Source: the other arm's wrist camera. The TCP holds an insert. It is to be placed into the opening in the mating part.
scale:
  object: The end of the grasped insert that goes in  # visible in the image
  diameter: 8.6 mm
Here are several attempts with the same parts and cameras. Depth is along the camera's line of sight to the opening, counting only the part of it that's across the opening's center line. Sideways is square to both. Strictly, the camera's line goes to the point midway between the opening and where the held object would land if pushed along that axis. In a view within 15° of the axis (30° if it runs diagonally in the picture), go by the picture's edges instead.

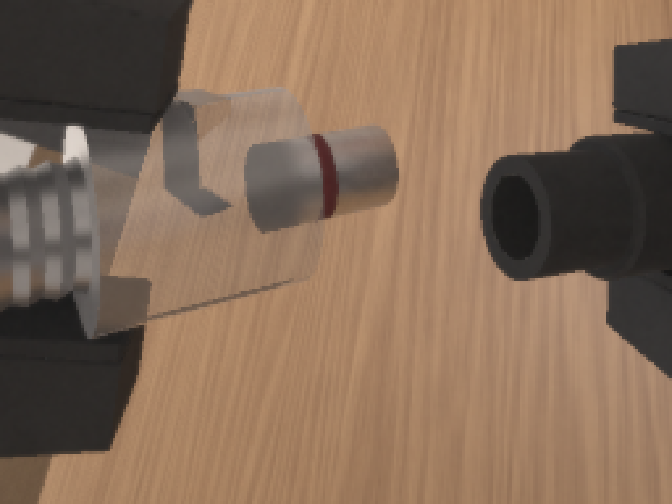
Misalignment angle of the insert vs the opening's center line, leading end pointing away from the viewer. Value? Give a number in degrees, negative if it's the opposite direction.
-3

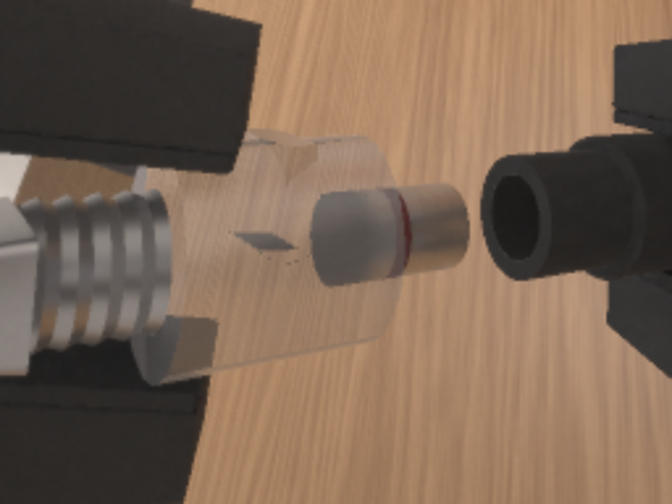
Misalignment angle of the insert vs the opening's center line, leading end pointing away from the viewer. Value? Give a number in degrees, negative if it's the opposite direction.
0

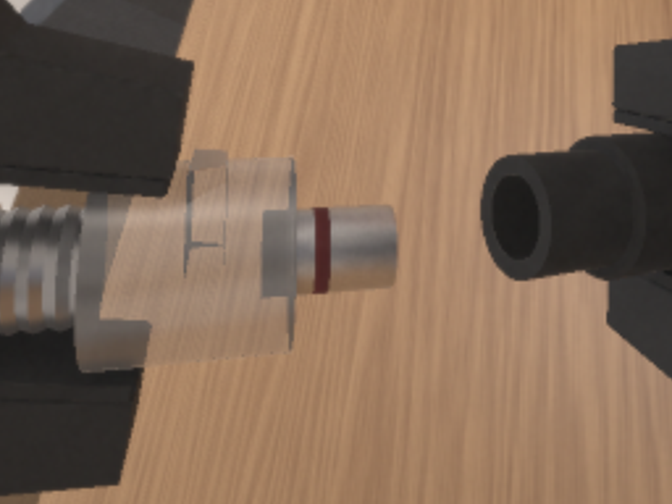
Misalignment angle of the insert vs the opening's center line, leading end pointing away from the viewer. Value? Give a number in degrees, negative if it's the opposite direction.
-19

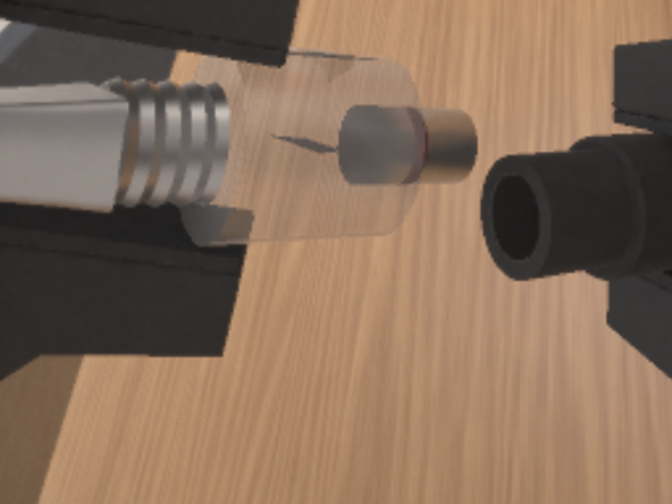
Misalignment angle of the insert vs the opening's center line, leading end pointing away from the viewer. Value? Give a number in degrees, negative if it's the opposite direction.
1

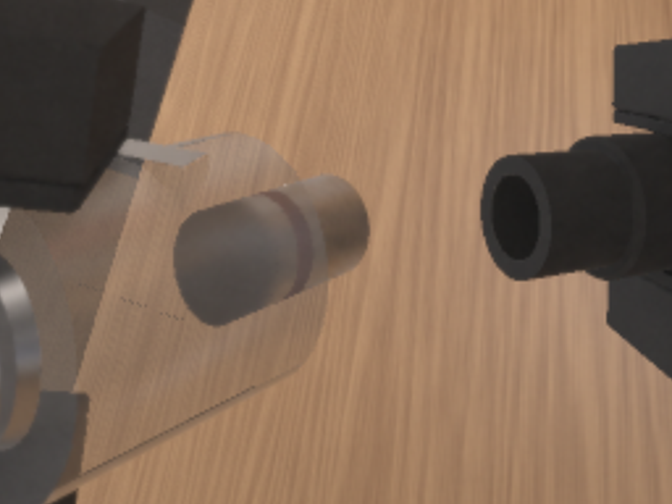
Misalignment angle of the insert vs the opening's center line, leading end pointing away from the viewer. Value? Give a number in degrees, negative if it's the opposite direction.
19

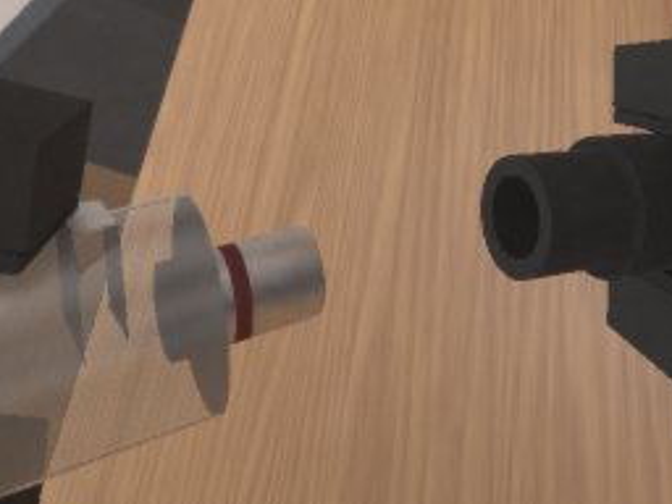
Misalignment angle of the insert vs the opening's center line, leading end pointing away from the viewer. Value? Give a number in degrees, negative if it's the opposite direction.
-5

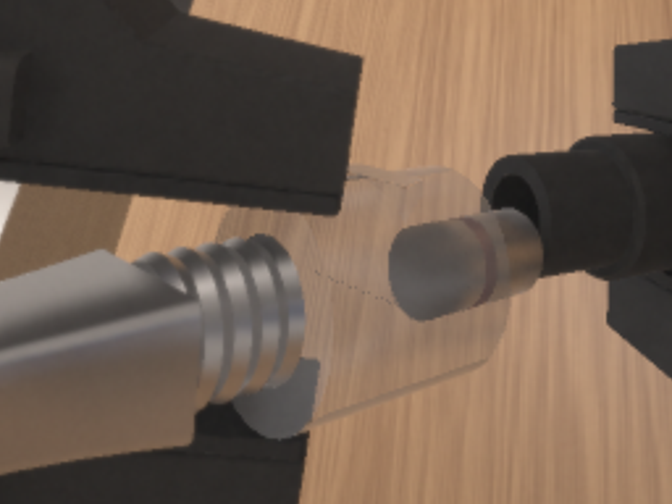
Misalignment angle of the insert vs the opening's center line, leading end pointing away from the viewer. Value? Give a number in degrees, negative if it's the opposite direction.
10

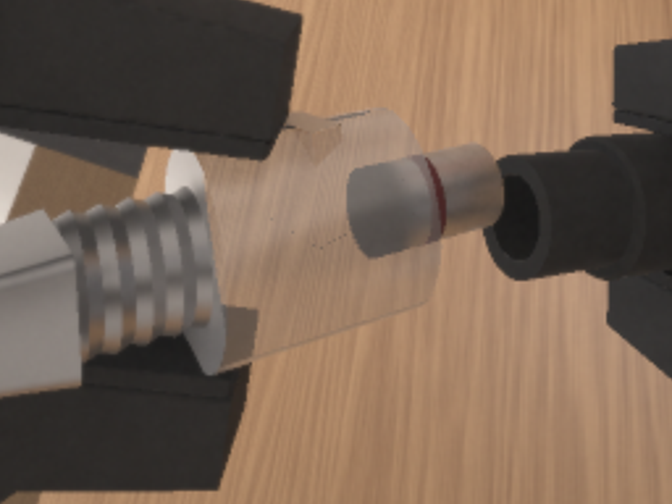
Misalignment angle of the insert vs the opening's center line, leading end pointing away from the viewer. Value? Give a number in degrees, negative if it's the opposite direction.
-3
